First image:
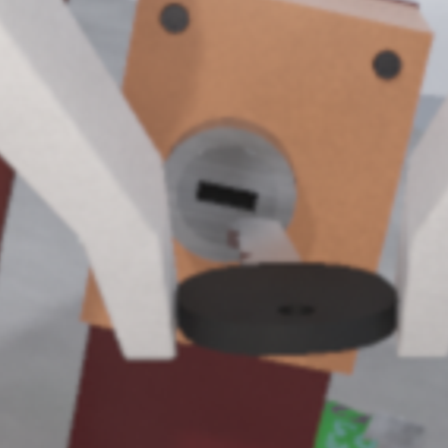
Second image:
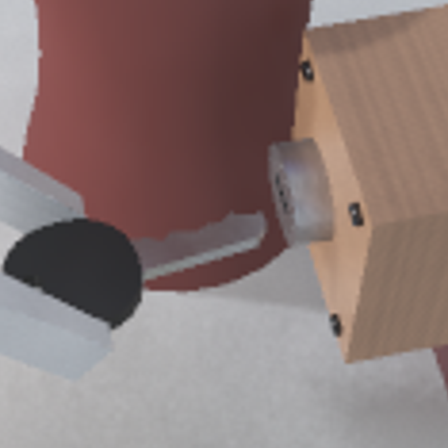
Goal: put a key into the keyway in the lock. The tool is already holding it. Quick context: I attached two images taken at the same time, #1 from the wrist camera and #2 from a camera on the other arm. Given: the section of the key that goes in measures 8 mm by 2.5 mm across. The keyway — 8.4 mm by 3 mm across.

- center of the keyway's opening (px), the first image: (226, 196)
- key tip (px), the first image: (246, 226)
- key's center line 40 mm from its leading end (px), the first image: (289, 313)
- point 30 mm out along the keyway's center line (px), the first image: (217, 257)
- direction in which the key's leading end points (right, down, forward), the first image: [-0.17, -0.30, 0.94]
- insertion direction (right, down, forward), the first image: [-0.02, -0.32, 0.95]
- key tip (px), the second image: (264, 222)
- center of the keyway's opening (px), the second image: (282, 195)
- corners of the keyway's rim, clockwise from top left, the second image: (276, 172), (288, 210), (287, 219), (275, 180)
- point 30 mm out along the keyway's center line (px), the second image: (124, 224)
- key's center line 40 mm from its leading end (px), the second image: (57, 283)
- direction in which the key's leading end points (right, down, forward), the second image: [0.95, -0.22, 0.23]
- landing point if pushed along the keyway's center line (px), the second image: (286, 217)
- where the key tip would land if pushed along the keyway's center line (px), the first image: (247, 218)
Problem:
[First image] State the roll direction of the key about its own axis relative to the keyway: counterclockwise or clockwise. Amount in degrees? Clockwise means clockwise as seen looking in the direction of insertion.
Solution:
counterclockwise, 12.2°
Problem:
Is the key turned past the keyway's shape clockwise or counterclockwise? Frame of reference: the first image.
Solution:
counterclockwise
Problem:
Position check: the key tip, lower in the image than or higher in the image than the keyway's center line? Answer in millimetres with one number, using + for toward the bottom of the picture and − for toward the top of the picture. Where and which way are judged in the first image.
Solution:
3
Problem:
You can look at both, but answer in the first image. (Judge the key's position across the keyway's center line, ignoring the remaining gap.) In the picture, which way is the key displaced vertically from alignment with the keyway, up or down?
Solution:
Down
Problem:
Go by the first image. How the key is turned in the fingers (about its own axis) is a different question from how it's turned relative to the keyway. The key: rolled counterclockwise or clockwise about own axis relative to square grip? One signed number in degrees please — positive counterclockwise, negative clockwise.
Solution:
0.1
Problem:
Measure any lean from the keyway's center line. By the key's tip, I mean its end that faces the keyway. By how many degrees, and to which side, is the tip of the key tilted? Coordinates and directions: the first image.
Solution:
8.3° to the left
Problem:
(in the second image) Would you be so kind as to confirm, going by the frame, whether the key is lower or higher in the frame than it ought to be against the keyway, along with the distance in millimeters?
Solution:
Lower, 4 mm
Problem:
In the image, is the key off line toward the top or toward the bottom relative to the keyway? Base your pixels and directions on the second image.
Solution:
Toward the bottom
